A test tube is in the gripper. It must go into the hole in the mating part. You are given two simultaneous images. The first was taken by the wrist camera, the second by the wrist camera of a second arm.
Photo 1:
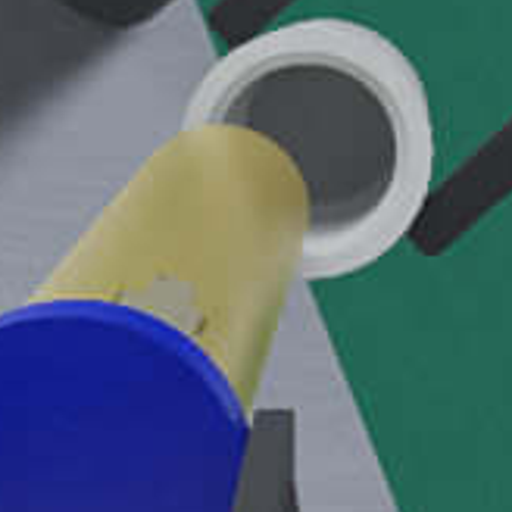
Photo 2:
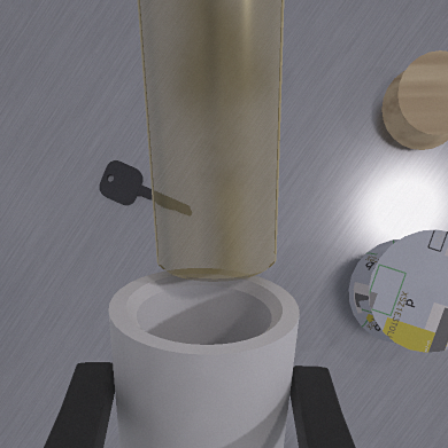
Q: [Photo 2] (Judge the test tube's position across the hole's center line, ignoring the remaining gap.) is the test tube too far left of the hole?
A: no
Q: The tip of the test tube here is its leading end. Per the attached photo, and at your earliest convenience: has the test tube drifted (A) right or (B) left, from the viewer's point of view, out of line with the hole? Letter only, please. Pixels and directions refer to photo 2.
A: A
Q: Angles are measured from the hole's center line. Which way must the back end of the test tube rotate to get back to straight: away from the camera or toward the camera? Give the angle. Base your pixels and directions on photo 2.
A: Toward the camera, 3.4°
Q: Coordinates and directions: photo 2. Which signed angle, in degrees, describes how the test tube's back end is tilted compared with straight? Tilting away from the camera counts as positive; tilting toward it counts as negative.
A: +3.4°
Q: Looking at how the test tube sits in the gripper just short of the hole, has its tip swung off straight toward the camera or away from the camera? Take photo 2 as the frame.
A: Its tip has swung 3.4° toward the camera.
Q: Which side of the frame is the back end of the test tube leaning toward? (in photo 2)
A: Left
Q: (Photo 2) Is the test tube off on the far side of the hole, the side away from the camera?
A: Yes
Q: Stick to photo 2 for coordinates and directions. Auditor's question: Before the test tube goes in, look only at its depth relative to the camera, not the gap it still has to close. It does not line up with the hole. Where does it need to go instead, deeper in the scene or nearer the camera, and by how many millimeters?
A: Nearer the camera, 13.1 mm
